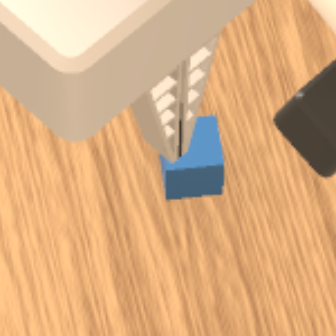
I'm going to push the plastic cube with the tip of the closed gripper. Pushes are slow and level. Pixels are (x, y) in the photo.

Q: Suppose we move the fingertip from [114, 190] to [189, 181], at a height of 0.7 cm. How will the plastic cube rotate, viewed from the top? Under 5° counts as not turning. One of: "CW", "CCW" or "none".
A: CCW
